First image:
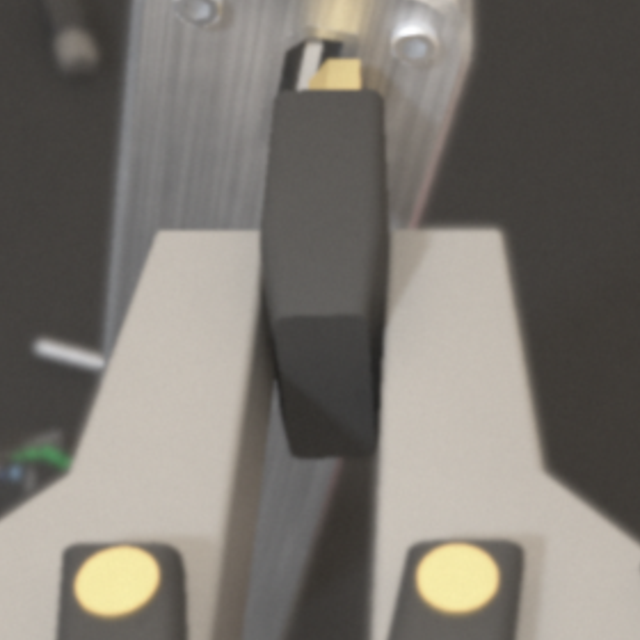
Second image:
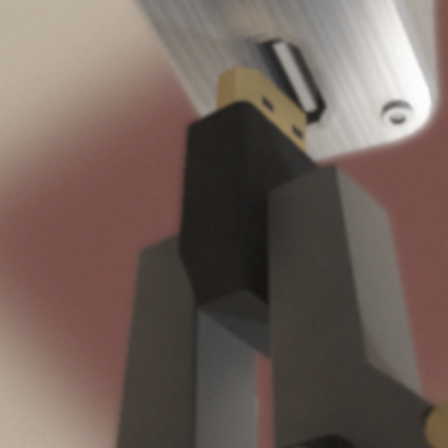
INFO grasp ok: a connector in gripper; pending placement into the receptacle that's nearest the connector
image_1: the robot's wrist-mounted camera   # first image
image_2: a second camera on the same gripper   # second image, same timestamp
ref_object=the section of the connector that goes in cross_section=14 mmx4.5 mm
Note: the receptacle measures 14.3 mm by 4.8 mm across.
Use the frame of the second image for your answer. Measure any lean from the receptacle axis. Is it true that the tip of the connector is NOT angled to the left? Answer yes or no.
no
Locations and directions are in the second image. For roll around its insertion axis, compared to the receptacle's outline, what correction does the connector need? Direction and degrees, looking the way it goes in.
Clockwise 13°
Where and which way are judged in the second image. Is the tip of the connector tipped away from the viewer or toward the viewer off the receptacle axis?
Toward
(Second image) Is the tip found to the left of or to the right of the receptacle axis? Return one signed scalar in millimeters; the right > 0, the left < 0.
-3
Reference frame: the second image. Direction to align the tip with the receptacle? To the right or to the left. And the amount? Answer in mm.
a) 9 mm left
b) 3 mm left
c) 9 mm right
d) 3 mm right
d
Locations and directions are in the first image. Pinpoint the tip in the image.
(338, 123)
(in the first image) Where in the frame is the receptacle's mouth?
(304, 97)
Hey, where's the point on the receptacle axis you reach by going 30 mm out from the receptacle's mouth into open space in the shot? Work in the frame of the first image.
(279, 361)
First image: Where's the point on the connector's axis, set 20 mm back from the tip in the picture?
(331, 273)
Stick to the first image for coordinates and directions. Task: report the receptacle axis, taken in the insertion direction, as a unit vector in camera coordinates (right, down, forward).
[-0.02, -0.75, 0.66]
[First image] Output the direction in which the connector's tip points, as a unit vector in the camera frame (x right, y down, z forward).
[-0.05, -0.67, 0.74]
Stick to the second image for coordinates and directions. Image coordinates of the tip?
(267, 99)
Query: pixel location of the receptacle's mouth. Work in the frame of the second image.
(295, 82)
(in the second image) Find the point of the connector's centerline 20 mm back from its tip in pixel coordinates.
(265, 232)
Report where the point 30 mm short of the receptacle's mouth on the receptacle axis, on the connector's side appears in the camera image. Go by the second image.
(282, 269)
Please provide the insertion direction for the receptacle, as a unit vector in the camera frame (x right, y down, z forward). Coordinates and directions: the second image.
[0.08, -0.75, 0.65]
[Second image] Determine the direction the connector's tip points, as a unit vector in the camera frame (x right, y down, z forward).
[0.03, -0.82, 0.57]
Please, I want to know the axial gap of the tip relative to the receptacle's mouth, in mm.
2
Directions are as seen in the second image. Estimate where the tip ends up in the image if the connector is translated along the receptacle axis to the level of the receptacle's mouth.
(268, 86)
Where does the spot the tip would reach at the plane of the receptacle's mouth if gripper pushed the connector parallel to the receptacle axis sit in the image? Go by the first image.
(339, 106)
